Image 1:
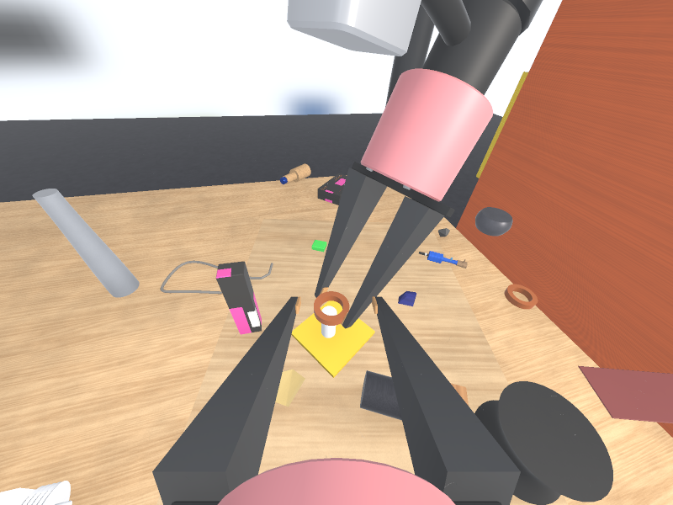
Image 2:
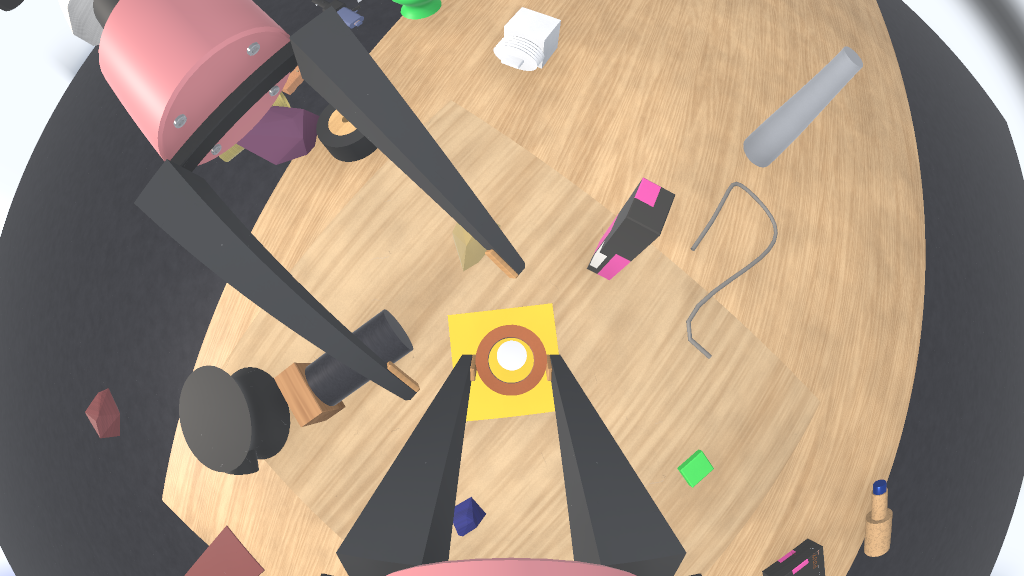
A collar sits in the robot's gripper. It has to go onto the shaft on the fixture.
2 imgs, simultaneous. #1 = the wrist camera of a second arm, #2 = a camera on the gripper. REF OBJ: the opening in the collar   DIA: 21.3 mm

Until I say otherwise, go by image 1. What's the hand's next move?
It's lined up and straight, so push it straight on.
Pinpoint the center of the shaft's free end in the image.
(329, 312)
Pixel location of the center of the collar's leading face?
(331, 310)
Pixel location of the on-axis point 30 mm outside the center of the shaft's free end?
(330, 291)
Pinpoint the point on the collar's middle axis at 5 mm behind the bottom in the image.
(331, 307)
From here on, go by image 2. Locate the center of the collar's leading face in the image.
(511, 360)
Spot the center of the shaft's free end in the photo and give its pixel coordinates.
(511, 355)
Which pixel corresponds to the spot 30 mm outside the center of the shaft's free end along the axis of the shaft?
(511, 354)
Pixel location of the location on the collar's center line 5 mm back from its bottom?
(511, 360)
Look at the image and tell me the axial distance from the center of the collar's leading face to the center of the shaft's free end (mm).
1.6 mm
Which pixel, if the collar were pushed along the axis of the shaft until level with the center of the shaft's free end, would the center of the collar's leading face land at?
(511, 360)
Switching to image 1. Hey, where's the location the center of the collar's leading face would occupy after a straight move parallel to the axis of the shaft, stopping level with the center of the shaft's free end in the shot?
(331, 311)
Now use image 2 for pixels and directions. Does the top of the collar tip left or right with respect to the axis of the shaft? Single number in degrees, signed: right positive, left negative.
0.2
